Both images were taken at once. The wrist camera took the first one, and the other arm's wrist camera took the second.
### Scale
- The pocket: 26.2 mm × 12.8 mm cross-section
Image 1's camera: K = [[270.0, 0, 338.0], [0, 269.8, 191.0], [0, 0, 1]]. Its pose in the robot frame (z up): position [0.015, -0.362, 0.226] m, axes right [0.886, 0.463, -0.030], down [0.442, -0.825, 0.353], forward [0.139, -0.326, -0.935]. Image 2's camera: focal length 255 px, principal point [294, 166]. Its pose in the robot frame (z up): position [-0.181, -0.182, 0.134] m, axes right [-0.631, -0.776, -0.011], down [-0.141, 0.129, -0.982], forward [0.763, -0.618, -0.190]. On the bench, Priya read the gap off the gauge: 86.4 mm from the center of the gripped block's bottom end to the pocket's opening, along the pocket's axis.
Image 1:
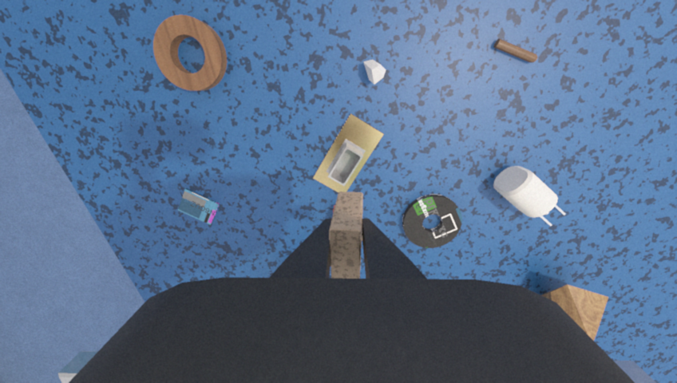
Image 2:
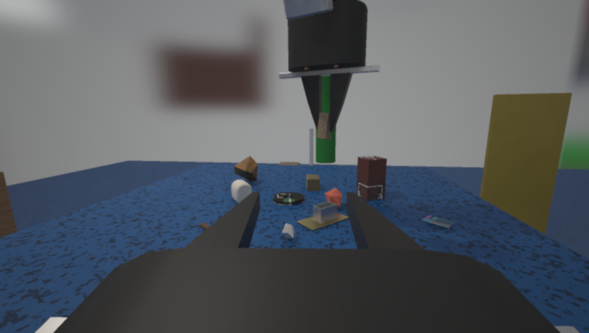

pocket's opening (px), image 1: [345, 166]
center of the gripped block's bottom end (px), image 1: [350, 214]
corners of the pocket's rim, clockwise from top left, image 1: [347, 148], [361, 156], [343, 184], [330, 176]
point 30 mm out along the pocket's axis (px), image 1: [345, 178]
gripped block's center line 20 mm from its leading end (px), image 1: [347, 239]
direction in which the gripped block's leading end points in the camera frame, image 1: [0.11, -0.45, 0.88]
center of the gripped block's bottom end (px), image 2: [323, 138]
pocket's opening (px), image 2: [325, 205]
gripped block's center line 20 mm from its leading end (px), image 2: [325, 122]
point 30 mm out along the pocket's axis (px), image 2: [325, 182]
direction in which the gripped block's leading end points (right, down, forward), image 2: [-0.11, 0.99, 0.12]
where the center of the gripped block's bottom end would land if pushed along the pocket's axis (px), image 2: [323, 204]
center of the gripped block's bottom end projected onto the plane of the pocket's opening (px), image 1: [349, 166]
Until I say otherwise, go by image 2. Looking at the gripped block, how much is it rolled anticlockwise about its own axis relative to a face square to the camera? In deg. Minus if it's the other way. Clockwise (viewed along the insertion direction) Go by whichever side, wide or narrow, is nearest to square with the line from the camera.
-16
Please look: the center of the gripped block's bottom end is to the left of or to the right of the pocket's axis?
left
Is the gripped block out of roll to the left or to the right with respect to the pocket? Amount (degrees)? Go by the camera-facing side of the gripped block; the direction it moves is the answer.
31° right
